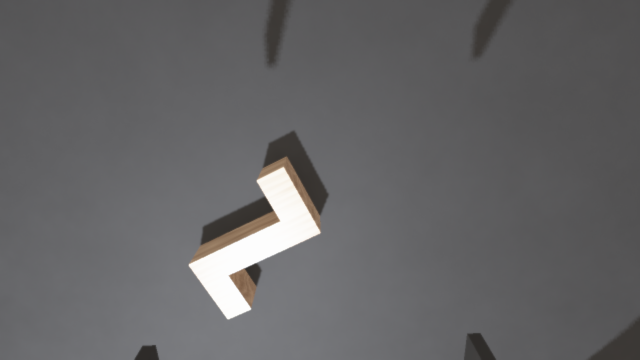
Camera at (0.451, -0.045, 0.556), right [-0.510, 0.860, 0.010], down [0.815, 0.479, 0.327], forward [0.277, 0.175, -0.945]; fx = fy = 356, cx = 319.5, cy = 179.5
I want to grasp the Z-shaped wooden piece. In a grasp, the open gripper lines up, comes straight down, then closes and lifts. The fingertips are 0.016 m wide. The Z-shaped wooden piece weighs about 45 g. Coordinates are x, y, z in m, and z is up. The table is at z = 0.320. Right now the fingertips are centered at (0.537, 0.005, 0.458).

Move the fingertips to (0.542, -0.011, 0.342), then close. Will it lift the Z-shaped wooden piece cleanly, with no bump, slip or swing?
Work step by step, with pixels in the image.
Open fingertips: (208, 214) and (370, 208)
Their height above the table: 0.022 m
Way in: clear.
The fingers overlap it by 0.003 m from their tips.
Width at the pads: 0.028 m
Once gripped, the pads press on it about 20° from head-on.
Weight: about 45 g
Center of mass: (256, 239), 0.037 m horizontally from the middle of where it's gripped
The pads can hold that.
Answer: Yes.
